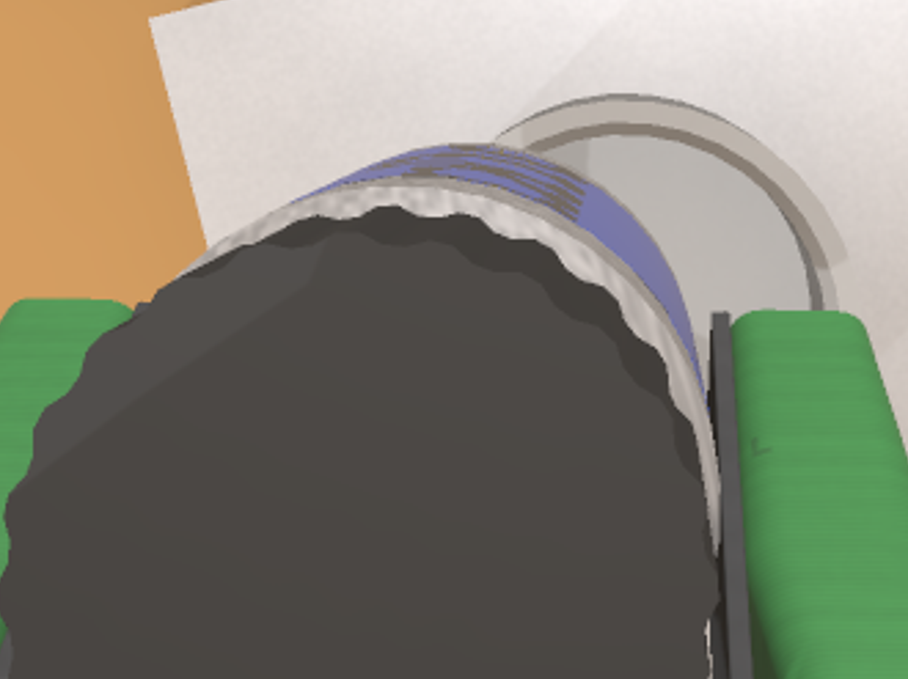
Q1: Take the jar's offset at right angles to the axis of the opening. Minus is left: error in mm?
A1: -11.2 mm

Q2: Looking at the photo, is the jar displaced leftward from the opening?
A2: Yes

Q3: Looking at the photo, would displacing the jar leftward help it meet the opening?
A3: No

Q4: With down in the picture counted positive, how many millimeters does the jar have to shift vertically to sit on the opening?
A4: 1.1 mm
